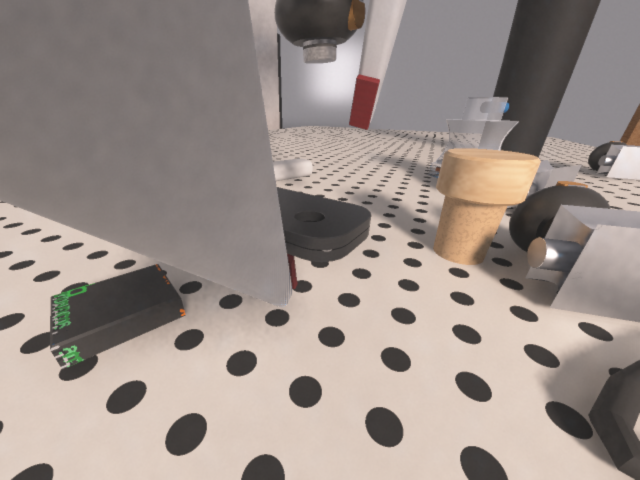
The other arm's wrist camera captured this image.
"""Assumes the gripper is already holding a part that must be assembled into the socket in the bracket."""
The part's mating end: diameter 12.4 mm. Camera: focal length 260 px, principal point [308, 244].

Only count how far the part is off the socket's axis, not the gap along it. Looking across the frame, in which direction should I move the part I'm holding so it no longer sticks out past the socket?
To the left.

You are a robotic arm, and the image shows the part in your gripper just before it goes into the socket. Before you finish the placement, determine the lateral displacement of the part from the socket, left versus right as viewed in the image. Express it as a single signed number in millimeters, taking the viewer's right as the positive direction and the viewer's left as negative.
+2 mm

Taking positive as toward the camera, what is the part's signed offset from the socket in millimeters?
-6 mm

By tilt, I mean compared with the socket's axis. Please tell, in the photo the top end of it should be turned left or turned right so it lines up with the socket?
right

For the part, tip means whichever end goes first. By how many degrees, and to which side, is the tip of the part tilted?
4° to the right

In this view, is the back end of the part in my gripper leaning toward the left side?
Yes
